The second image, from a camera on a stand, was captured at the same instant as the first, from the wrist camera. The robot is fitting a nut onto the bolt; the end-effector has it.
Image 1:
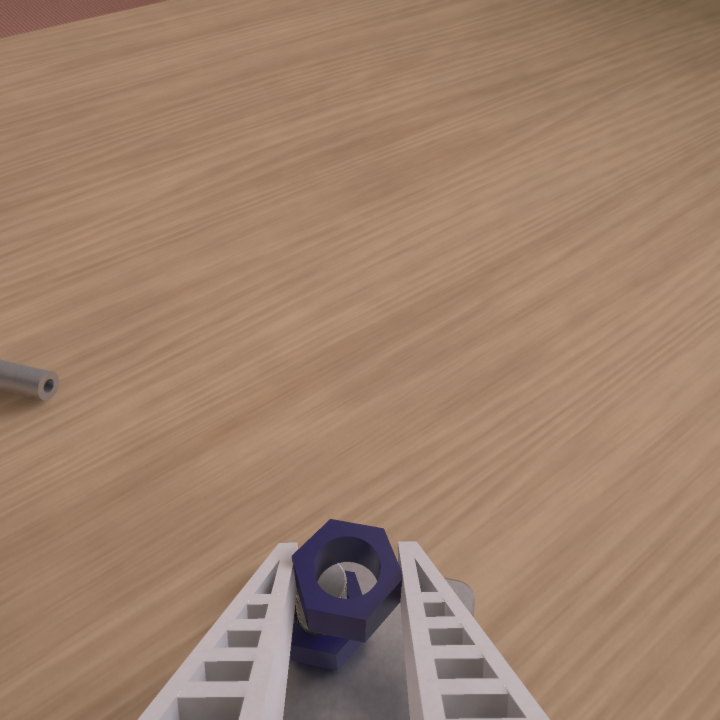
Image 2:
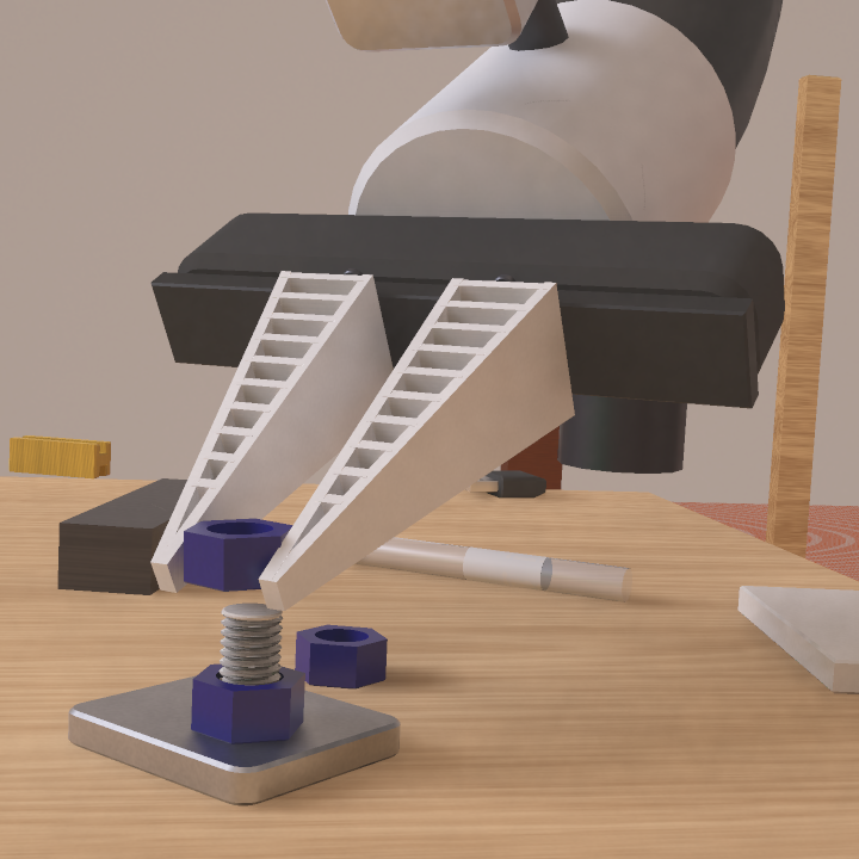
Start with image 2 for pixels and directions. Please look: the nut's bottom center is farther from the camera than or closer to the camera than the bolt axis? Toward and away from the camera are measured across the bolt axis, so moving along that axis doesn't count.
Farther
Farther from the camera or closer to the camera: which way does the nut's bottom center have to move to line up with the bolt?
Closer
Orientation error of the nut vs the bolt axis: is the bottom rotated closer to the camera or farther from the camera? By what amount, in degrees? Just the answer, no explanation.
1° farther
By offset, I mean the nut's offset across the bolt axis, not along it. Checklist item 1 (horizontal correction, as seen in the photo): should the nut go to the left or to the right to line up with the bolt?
Right
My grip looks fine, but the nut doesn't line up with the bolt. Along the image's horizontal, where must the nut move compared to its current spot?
To the right of it.
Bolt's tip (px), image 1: [319, 580]
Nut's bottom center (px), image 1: [347, 591]
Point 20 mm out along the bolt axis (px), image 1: [312, 522]
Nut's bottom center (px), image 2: [239, 579]
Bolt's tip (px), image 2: [252, 609]
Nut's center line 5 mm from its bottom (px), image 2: [239, 549]
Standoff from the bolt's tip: 4 mm
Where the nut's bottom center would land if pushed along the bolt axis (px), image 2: [238, 601]
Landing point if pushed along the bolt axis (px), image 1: [347, 600]
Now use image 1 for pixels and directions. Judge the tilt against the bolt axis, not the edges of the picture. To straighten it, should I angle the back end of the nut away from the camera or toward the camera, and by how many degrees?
Toward the camera, 2 degrees
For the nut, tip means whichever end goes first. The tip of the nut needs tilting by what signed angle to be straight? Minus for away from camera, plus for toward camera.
-2°
